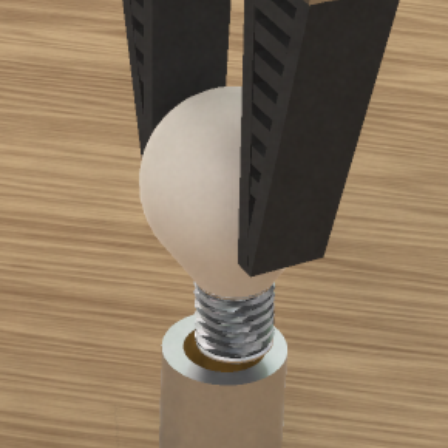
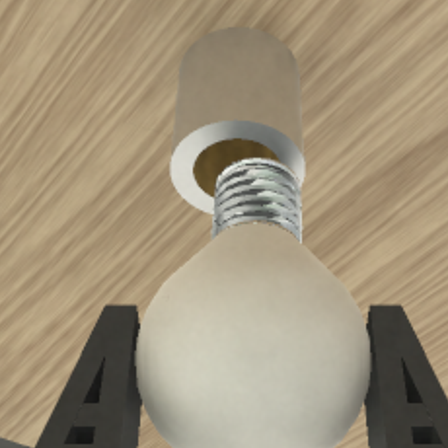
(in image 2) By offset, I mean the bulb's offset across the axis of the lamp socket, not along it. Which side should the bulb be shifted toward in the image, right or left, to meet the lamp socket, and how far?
Left, 3.3 mm
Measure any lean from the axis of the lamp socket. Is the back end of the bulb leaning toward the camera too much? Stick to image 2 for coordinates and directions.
No
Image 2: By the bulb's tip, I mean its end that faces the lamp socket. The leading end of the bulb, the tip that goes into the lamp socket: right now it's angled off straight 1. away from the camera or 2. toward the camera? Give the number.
2
